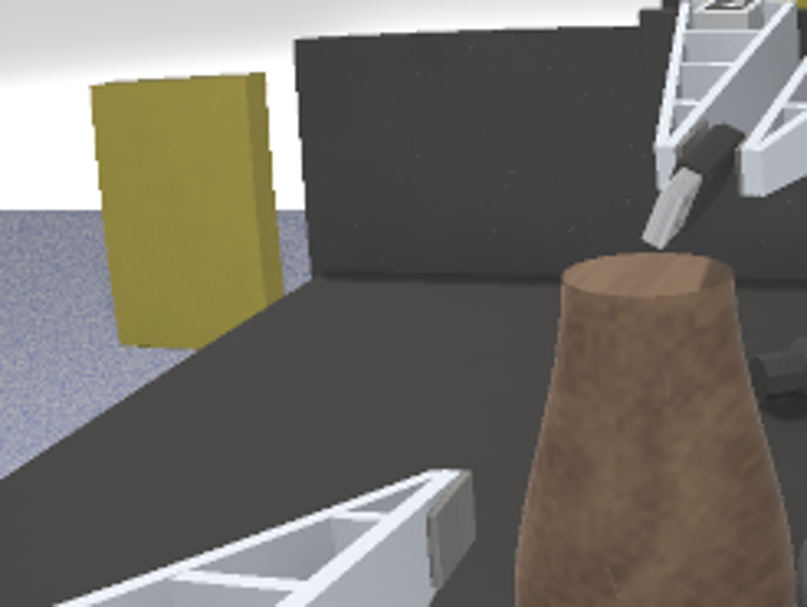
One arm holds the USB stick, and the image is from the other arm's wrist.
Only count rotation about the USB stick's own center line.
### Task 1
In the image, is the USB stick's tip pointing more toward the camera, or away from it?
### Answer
toward
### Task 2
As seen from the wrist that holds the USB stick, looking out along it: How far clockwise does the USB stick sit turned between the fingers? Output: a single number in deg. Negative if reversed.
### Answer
-26
